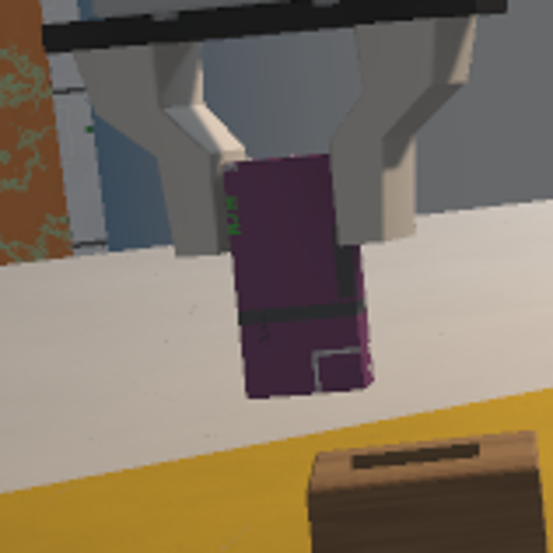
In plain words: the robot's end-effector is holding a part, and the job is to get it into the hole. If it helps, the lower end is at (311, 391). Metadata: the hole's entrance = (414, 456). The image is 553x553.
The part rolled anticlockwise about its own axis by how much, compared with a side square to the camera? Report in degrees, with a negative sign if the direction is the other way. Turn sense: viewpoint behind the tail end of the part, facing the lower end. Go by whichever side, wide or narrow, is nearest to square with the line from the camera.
-12
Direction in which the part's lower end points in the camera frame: [0.09, 0.99, 0.08]

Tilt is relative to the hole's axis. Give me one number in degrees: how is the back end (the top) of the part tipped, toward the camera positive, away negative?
-5°
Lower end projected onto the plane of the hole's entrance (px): (319, 461)

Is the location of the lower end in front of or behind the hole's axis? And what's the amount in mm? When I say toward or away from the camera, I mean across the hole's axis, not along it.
Hard to tell from this view: somewhere between 0 mm and 14 mm behind. A closer look or another angle would help.
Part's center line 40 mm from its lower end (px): (290, 193)

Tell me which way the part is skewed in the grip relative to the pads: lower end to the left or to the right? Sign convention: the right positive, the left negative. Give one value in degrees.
0

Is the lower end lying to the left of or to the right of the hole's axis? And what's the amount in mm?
Left, 19 mm

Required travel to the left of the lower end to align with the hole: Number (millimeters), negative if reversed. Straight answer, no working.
-19
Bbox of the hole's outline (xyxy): [347, 442, 479, 470]

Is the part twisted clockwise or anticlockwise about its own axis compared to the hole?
Clockwise
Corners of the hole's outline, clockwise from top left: (350, 455), (479, 442), (479, 456), (347, 470)

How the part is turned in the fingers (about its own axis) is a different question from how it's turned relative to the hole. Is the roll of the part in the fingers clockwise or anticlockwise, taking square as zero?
Anticlockwise
